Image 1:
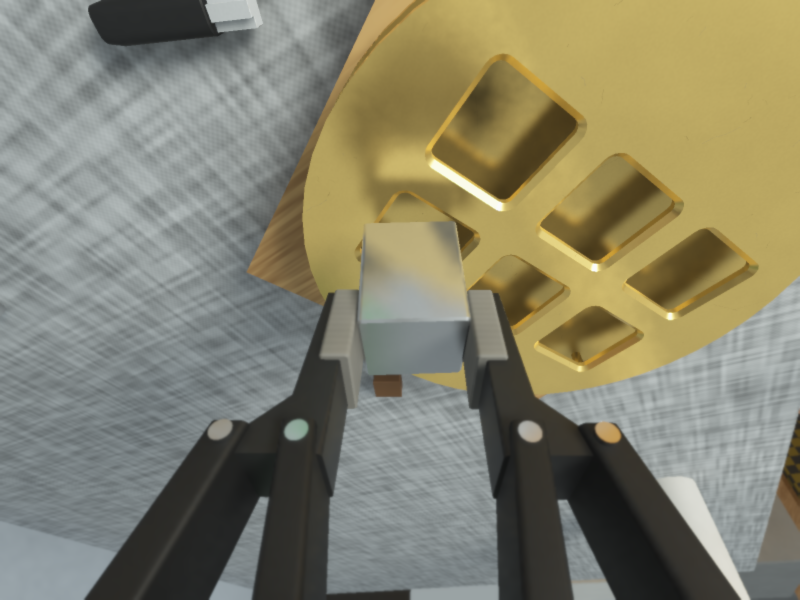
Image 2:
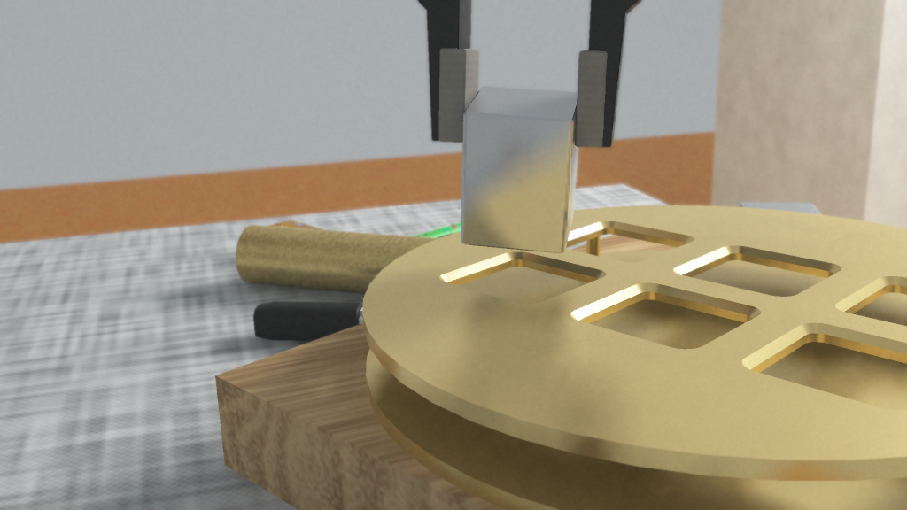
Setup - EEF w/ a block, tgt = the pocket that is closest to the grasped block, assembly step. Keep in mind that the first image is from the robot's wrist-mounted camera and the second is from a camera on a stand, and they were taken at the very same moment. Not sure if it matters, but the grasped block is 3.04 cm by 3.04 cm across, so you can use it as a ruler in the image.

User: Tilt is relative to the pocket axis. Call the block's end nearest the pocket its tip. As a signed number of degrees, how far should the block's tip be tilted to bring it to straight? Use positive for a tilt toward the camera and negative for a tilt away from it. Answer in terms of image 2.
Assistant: +7.4°
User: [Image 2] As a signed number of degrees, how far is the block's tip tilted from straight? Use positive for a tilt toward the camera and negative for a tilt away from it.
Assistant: -7.4°
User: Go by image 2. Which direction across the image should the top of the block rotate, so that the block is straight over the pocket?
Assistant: Left
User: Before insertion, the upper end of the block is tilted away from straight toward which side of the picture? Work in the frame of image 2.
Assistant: Right
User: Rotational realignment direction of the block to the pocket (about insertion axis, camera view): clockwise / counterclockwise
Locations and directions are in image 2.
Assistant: clockwise
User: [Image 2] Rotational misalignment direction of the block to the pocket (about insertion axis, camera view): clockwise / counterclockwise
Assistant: counterclockwise
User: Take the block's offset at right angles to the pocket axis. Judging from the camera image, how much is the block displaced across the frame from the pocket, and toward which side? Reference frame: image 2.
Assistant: 1 mm toward the left
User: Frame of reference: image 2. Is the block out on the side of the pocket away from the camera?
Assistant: Yes
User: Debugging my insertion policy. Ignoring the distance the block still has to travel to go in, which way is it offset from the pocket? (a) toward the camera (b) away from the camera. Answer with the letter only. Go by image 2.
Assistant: b
